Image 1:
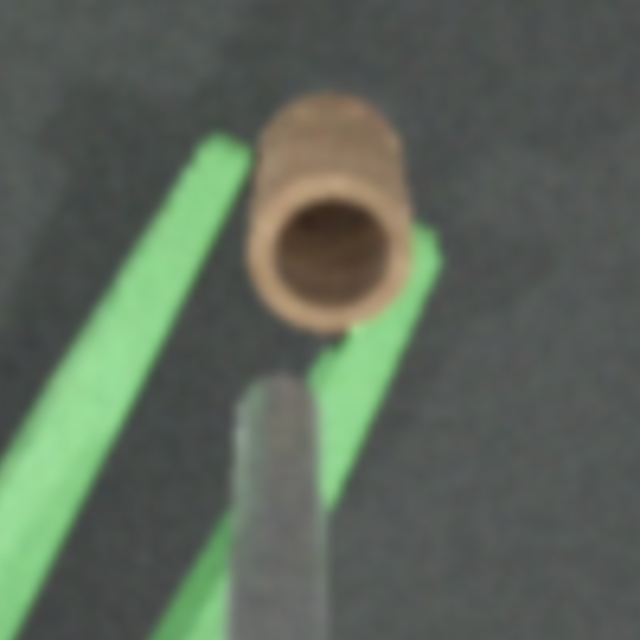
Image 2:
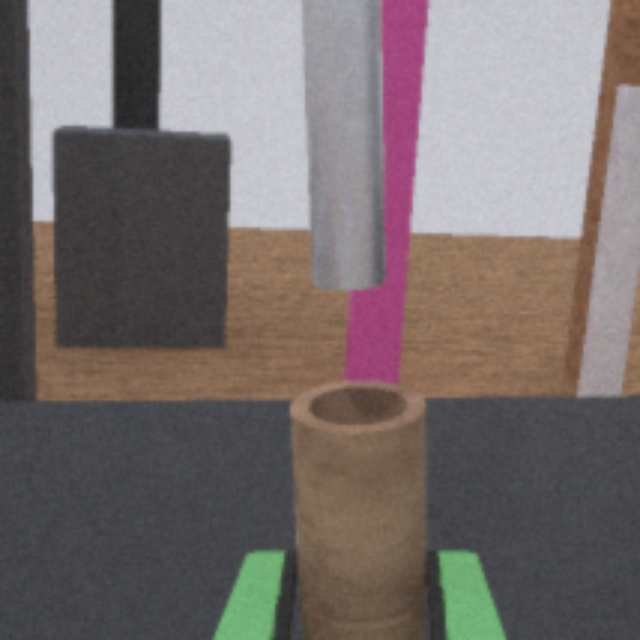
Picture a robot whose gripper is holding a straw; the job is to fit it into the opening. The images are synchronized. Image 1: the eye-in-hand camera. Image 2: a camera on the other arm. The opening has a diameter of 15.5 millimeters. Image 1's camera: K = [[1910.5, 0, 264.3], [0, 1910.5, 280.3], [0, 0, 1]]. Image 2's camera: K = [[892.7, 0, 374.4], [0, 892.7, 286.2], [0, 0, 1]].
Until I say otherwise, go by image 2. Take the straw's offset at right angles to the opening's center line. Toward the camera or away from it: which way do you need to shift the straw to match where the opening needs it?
Away
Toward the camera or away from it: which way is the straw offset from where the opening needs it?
Toward
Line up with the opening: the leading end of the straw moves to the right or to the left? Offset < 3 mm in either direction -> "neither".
neither
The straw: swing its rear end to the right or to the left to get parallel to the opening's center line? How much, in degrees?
0.0°
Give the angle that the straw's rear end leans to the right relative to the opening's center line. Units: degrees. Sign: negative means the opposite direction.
0.0
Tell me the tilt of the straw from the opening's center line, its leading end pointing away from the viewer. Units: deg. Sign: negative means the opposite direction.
0.0
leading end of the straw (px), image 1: [281, 413]
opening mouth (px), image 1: [332, 254]
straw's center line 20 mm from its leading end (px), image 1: [279, 490]
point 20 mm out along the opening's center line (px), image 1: [333, 311]
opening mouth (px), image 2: [358, 405]
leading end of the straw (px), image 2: [348, 280]
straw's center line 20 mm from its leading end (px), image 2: [344, 130]
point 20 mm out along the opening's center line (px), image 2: [354, 280]
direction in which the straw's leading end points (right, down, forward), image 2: [0.02, 0.97, 0.26]
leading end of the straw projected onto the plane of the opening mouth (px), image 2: [353, 440]
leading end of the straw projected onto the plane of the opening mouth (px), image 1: [284, 338]
